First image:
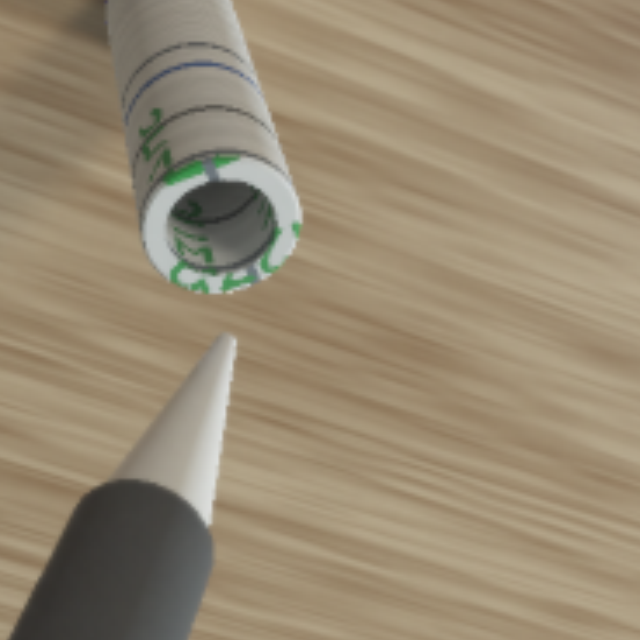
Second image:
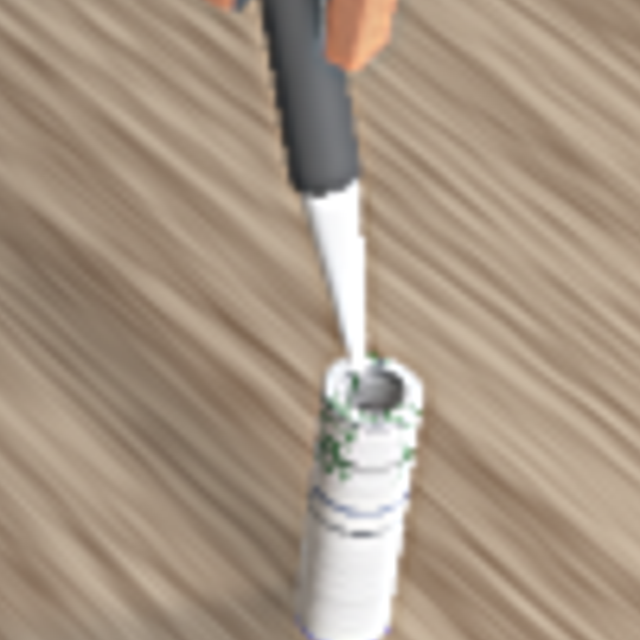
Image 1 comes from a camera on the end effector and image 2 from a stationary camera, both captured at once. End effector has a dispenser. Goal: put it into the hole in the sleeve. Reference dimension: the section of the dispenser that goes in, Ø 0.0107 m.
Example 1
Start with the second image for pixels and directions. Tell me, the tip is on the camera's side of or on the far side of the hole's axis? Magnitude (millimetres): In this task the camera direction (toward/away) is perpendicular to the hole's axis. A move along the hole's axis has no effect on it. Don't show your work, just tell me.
Camera's side, 6.9 mm

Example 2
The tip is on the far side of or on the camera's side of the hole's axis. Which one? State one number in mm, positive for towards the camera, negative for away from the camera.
6.9

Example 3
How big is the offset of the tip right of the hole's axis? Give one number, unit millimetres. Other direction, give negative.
-2.9

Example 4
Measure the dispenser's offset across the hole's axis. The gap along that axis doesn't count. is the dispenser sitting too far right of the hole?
no

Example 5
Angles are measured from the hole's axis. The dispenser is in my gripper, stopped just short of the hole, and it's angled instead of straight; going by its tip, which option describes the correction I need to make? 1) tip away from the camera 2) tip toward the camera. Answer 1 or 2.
1

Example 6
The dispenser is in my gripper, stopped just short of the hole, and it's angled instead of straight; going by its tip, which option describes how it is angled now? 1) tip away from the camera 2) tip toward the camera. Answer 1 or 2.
2

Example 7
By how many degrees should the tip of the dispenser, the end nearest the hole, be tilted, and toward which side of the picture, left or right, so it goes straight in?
15° to the left
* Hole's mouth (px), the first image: (221, 228)
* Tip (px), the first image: (226, 341)
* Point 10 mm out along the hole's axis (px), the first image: (233, 279)
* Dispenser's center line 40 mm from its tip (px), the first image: (133, 560)
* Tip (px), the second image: (358, 369)
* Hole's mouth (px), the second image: (372, 388)
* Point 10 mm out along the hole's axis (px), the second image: (377, 347)
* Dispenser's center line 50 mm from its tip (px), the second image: (315, 111)
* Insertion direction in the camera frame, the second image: [0.00, 0.79, 0.62]
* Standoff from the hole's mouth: 10.6 mm
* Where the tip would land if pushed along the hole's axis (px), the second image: (352, 413)
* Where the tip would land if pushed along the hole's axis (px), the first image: (213, 285)

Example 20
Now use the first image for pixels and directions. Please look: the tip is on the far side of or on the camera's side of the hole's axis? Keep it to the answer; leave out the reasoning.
Far side

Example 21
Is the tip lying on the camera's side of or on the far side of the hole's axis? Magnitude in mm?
Far side, 7.1 mm

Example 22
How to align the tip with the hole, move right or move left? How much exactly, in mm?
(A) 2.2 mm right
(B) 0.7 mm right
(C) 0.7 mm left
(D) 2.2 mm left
A

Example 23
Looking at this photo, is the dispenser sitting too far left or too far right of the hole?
It's sitting too far left.
